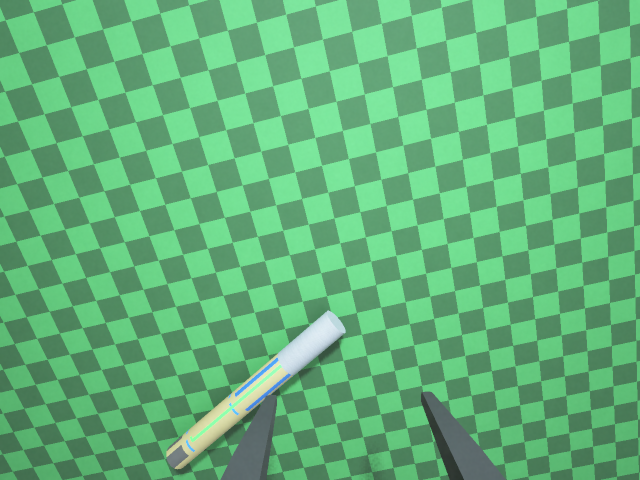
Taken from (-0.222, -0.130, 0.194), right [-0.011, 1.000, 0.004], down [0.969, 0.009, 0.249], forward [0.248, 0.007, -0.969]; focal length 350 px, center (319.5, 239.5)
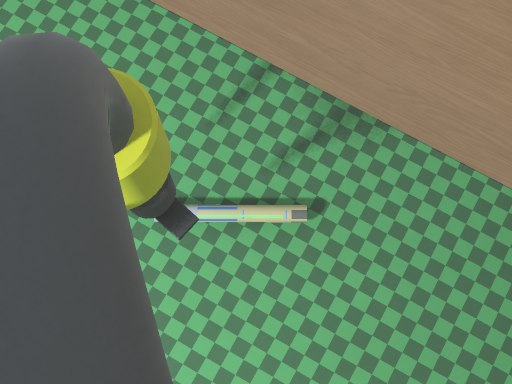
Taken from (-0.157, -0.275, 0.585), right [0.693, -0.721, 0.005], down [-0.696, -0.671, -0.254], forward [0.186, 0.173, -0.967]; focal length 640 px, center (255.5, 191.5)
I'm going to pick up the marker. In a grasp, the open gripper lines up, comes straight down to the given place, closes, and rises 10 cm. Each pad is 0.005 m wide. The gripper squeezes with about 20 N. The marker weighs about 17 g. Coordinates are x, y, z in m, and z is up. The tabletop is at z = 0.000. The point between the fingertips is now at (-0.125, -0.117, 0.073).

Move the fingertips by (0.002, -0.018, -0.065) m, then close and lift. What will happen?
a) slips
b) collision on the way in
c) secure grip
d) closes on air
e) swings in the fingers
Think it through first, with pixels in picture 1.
Open fingertips: (259, 325) and (358, 323)
Their height above the table: 0.008 m
Way in: clear.
The fingers overlap it by 0.008 m from their tips.
They meet a corner or a slope.
That's too steep for friction to hold.
Answer: a
